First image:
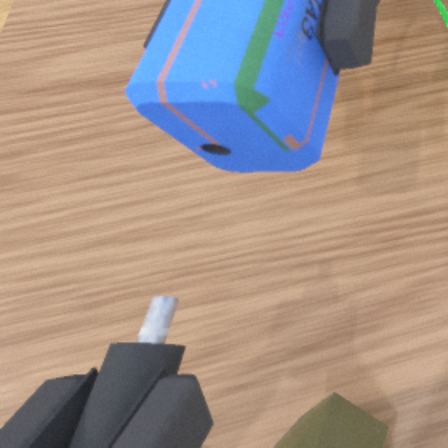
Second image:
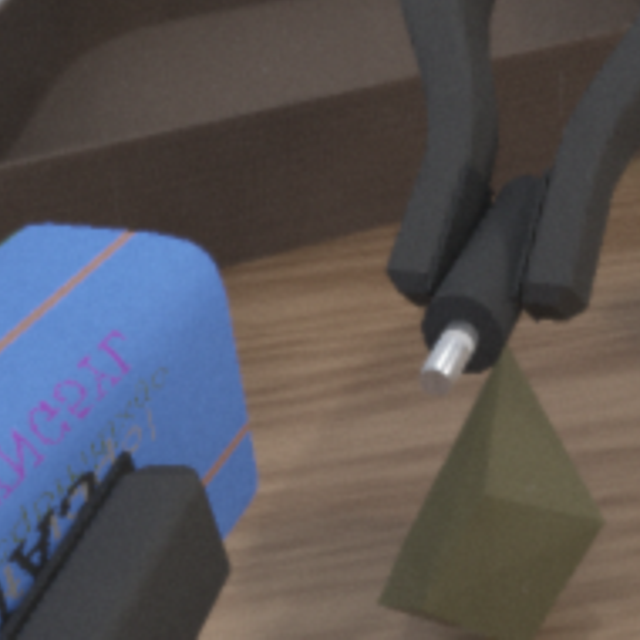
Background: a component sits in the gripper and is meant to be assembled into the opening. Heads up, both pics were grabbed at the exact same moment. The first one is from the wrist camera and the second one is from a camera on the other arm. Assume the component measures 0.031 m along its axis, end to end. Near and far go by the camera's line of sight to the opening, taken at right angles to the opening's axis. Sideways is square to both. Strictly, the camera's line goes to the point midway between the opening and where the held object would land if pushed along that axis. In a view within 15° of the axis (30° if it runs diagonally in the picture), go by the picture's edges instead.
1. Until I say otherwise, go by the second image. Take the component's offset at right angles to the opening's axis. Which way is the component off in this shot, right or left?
It's off to the right.
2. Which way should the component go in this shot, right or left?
It should go left.
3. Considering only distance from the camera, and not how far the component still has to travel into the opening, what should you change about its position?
Move it closer to the camera
